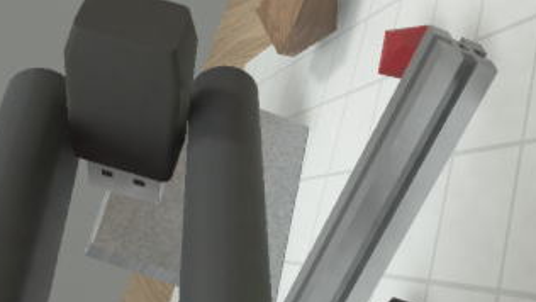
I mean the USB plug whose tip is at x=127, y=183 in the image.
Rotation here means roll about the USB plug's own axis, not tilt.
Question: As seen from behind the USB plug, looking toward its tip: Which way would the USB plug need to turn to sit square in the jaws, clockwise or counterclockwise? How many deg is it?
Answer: Counterclockwise, 15 deg
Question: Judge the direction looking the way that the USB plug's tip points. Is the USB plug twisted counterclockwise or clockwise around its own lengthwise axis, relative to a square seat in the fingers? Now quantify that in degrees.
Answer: Clockwise, 15 deg
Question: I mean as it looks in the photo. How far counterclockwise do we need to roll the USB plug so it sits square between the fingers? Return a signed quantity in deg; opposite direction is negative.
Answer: 15
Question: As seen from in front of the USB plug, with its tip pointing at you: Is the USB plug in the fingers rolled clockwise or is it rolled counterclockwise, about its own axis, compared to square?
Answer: Counterclockwise
